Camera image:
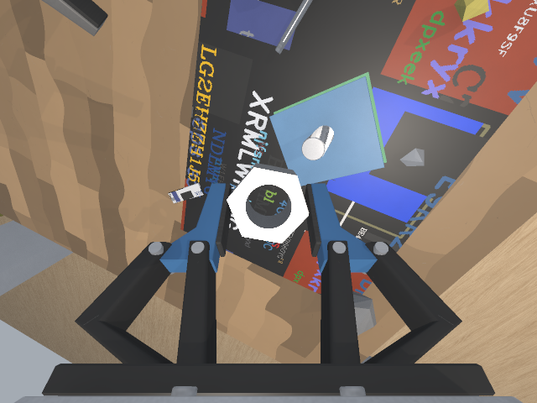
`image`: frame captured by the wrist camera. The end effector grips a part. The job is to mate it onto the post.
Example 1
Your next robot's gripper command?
Tilt the part's back end 21.2 degrees left and 12.6 degrees toward the bottom of the picture, pivoting on its leading end. Shift the part 4.4 mm right and 2.7 mm toward the top of the picture. Then push it straight on.
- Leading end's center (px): (268, 197)
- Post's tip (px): (312, 149)
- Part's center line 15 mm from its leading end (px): (268, 205)
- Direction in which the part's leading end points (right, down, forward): [0.00, -0.28, 0.96]
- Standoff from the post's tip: 87.2 mm
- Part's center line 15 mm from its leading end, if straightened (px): (256, 211)
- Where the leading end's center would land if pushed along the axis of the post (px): (307, 151)
